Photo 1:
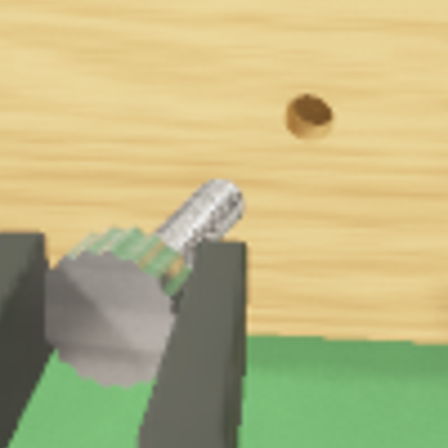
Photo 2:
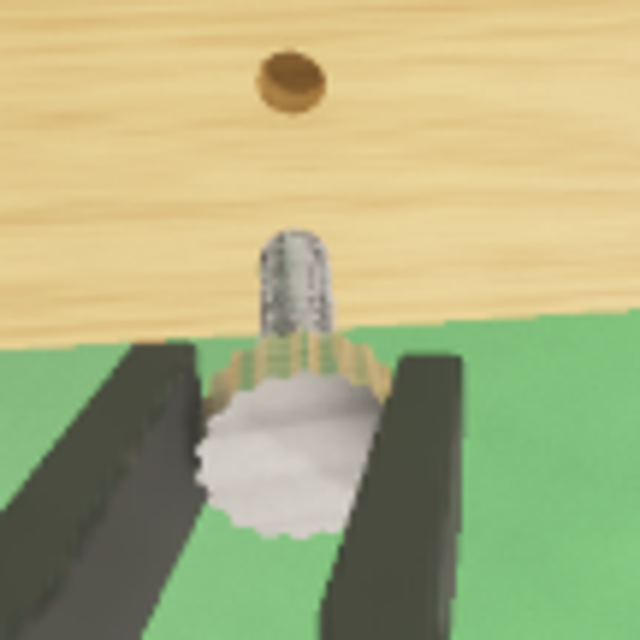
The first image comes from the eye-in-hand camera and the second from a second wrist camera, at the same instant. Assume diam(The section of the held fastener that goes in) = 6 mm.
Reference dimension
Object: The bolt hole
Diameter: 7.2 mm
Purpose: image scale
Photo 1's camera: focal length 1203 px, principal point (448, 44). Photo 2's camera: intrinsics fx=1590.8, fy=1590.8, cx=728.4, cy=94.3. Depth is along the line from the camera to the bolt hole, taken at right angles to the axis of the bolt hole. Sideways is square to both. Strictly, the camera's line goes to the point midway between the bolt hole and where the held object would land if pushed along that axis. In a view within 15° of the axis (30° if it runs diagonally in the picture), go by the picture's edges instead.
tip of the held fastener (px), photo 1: (222, 201)
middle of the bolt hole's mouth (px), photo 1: (308, 118)
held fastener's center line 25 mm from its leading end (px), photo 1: (122, 303)
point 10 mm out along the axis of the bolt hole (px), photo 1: (294, 146)
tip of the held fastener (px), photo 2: (294, 257)
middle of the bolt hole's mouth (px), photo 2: (291, 83)
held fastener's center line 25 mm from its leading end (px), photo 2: (302, 429)
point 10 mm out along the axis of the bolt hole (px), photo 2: (279, 121)
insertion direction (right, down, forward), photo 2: [-0.14, -0.38, 0.91]
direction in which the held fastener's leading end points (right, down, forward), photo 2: [-0.26, -0.41, 0.87]
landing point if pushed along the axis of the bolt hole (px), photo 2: (329, 107)
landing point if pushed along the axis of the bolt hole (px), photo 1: (283, 98)
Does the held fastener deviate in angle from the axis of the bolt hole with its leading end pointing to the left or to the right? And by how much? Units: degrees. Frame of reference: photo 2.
left, 8°
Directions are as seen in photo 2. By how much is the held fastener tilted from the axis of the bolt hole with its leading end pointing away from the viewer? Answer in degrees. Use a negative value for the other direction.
0
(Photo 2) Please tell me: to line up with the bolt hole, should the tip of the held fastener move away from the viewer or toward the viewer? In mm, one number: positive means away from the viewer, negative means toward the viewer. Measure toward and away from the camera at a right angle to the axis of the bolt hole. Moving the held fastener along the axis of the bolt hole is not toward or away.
-2
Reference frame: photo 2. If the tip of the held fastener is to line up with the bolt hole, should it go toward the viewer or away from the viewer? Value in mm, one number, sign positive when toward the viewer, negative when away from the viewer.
2
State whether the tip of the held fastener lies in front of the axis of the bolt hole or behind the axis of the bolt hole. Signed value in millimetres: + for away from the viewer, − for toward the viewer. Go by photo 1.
-1
